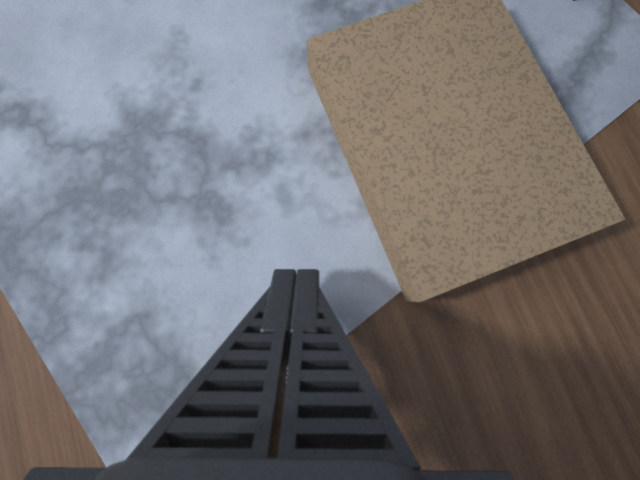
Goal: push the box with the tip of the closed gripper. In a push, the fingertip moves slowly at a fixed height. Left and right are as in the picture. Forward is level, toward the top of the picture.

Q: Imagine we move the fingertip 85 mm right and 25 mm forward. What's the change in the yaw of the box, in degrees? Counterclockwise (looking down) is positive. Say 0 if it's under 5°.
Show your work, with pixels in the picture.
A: The push goes from (297, 284) to (491, 227).
In the picture, it goes mostly right.
The center of mass is at (448, 136). Projected to the push's height, it's at (453, 129).
The push's line passes below the center of mass.
Pushing right, below the center of mass, turns it counterclockwise.
Answer: 30

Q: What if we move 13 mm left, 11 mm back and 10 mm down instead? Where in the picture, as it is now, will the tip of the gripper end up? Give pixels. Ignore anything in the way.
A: (270, 309)

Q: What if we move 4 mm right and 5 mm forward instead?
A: (306, 272)
